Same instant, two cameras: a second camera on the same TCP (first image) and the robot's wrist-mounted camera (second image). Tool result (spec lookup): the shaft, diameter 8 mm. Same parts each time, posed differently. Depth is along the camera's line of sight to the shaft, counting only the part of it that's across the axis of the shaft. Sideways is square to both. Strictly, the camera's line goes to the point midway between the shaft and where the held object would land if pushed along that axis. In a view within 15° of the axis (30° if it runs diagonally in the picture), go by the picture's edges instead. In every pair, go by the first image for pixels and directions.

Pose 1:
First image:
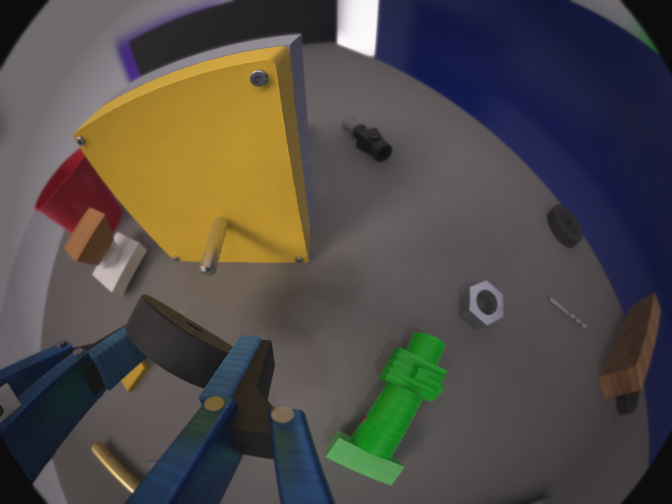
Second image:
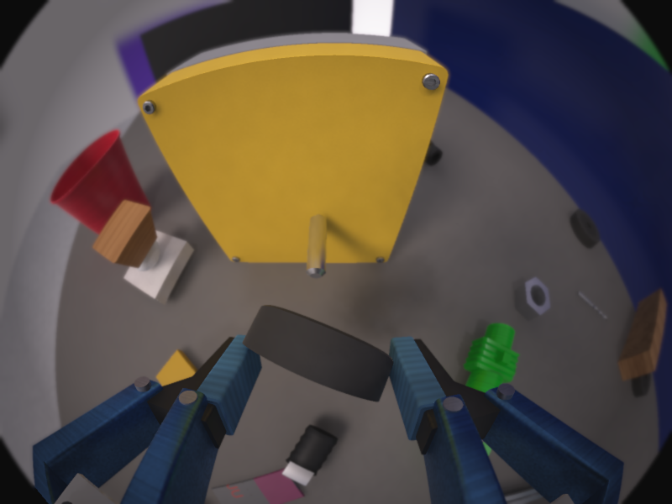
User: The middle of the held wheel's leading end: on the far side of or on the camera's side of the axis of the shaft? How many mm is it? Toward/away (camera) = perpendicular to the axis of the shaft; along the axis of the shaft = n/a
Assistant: camera's side, 9.1 mm

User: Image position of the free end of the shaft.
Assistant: [206, 273]

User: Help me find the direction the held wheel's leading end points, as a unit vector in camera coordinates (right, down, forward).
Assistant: [0.38, -0.81, 0.45]

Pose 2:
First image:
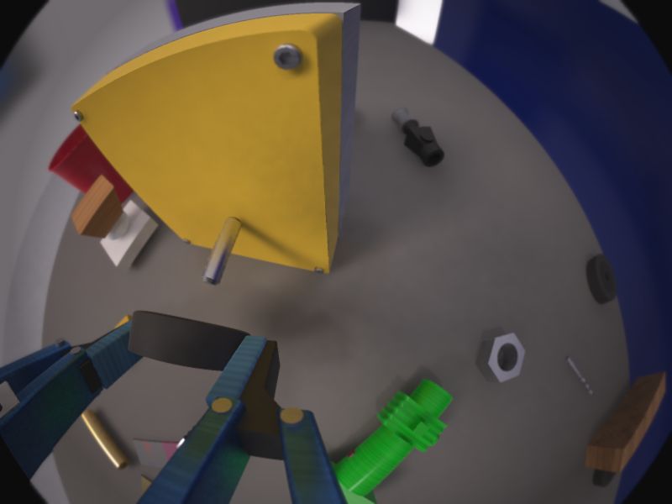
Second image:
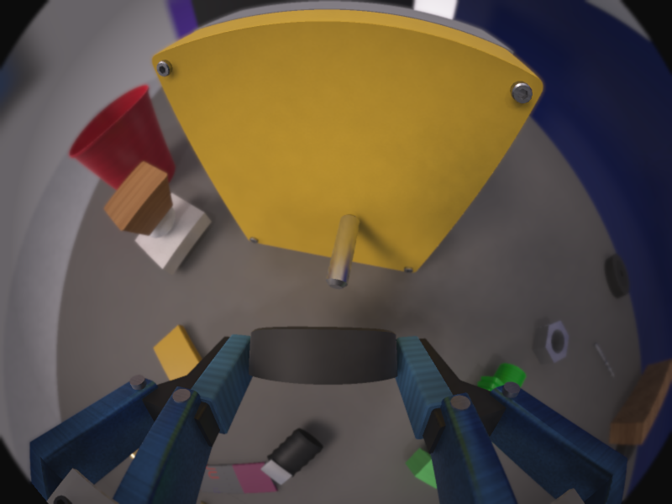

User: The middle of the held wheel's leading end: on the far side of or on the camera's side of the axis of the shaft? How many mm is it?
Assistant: camera's side, 1.0 mm

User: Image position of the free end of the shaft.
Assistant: [209, 283]

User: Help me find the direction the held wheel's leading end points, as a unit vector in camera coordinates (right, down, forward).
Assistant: [0.00, -0.90, 0.43]

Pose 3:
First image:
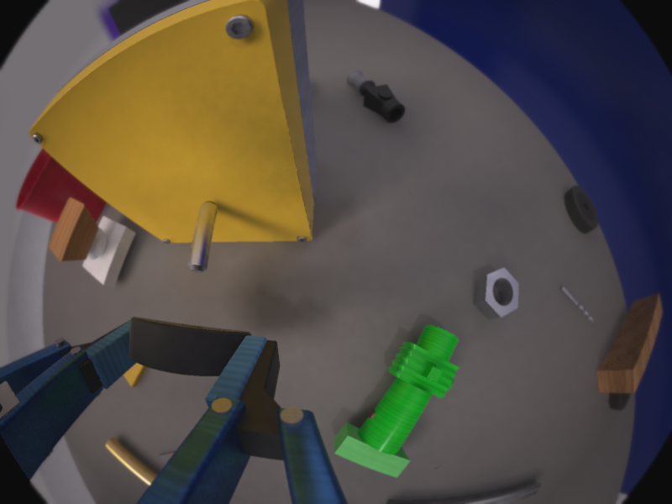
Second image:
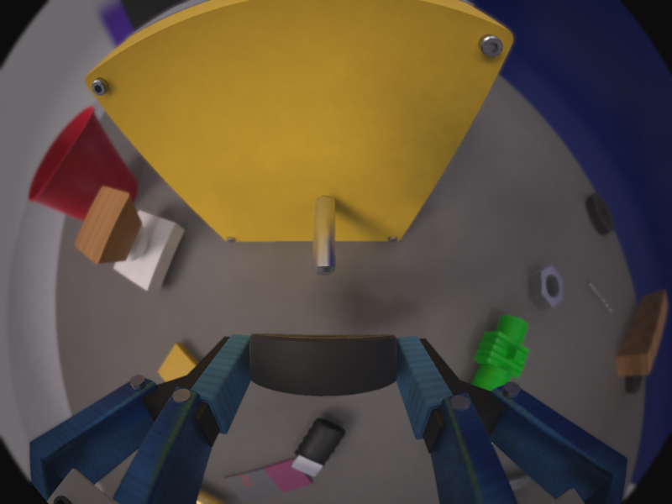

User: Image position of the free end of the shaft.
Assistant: [196, 271]

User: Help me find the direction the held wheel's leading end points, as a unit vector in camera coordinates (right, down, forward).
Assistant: [0.00, -0.95, 0.32]

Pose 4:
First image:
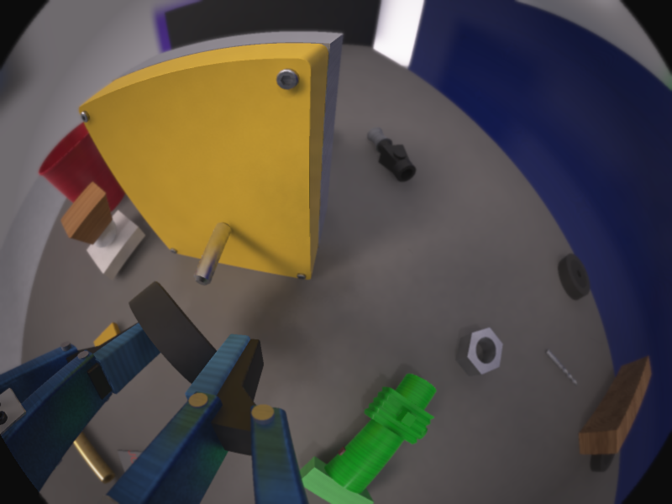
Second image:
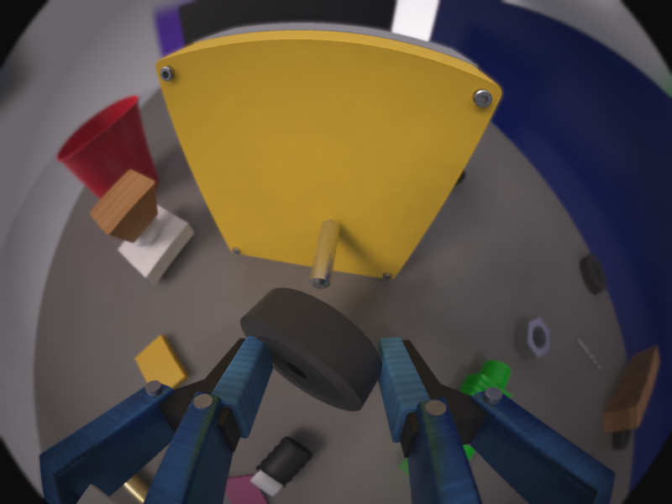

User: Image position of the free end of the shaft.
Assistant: [200, 282]

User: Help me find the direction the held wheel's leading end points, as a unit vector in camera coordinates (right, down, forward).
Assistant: [0.52, -0.54, 0.66]

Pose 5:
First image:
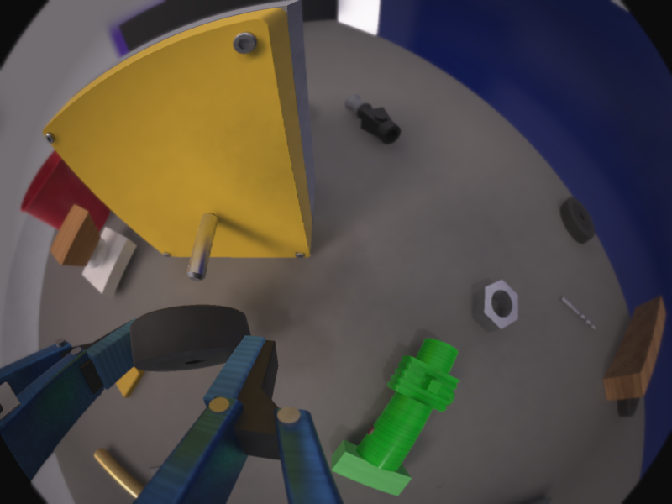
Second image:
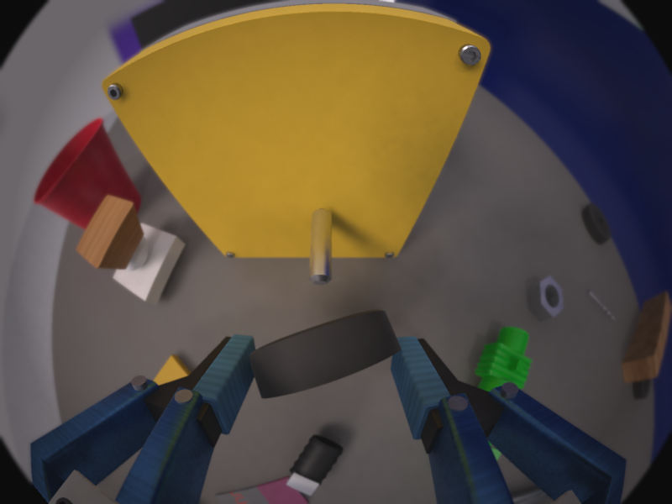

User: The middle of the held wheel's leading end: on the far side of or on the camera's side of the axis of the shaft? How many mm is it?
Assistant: far side, 1.4 mm

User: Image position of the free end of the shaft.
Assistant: [195, 279]

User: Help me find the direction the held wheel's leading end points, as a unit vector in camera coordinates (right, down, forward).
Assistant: [-0.35, -0.84, 0.41]
